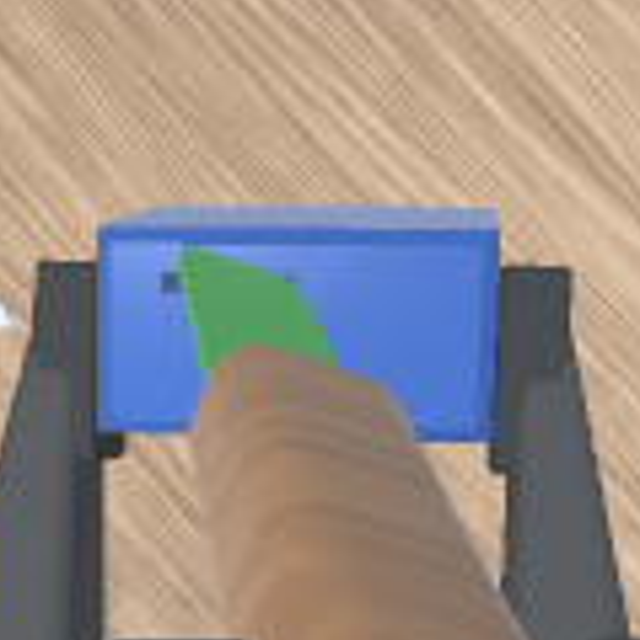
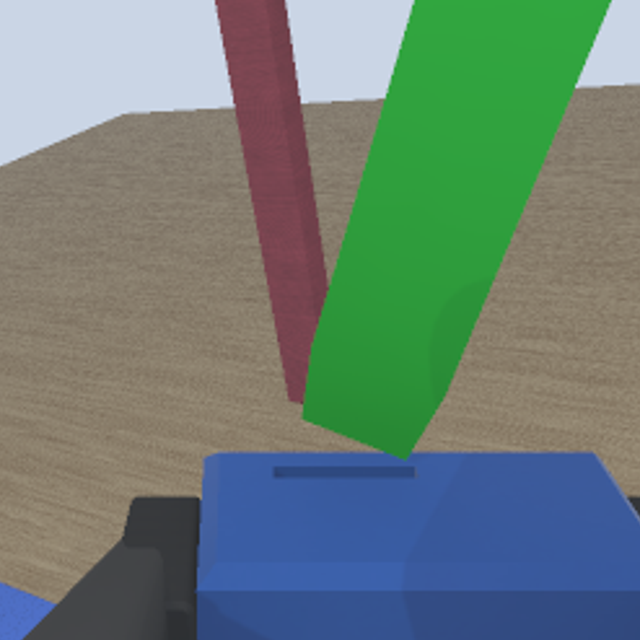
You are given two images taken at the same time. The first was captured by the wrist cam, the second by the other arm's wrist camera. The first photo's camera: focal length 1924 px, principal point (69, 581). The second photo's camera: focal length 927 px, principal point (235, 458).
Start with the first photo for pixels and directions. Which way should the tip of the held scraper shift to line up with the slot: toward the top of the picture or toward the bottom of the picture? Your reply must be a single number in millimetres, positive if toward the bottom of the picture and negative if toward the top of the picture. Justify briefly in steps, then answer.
Tip at (235, 263), slot at (228, 283)
Gap along the axis ≈ 2.5 mm
Pushed straight in, it lands at (237, 261)
Its miss has a component of 22.5 px toward the top of the picture
Scale that way ≈ 10.2 px/mm
Offset = 22.5 / 10.2 = 2.2 mm
Answer: 2.2
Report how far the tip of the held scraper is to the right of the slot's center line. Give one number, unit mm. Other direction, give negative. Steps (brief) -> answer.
Tip at (235, 263), slot at (228, 283)
Gap along the axis ≈ 2.5 mm
Pushed straight in, it lands at (237, 261)
Its miss has a component of 9.1 px right
Scale that way ≈ 10.16 px/mm
Offset = 9.1 / 10.16 = 0.9 mm
Answer: 0.9
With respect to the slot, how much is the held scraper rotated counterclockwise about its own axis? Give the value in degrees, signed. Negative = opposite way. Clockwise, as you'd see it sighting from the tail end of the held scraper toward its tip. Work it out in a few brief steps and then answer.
Across its tip, its midline runs from (184, 245) to (285, 281)
Matched to the slot, that would run from (180, 264) to (289, 262)
So it's rolled about 21° clockwise
Answer: -21
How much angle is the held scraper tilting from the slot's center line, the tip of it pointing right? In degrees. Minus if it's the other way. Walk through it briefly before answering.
Tip at (235, 263)
50 mm back along its center line: (291, 421)
If it were straight, that would be at (156, 317)
The difference has a component of 135.0 px right
At about 13.76 px/mm, that's 135.0 / 13.76 = 9.8 mm
Its tail end leans asin(9.8 / 50) = 11° that way, so its tip points left
Answer: -11
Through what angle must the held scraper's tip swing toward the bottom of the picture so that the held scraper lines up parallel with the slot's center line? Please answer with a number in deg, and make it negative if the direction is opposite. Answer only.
9
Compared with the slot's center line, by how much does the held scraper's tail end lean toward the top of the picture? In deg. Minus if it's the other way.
-9
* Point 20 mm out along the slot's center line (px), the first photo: (201, 303)
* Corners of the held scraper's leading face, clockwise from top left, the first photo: (185, 242), (286, 278), (284, 284), (183, 248)
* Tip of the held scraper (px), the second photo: (354, 438)
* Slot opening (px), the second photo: (345, 472)
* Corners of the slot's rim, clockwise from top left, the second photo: (273, 466), (415, 466), (419, 478), (273, 478)
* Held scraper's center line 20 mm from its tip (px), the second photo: (422, 247)
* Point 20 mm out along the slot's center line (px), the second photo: (359, 265)
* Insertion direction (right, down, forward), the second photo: [0.00, 0.86, 0.51]
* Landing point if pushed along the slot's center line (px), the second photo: (352, 460)
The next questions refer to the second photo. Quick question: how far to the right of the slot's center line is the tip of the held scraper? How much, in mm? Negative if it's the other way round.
0.6
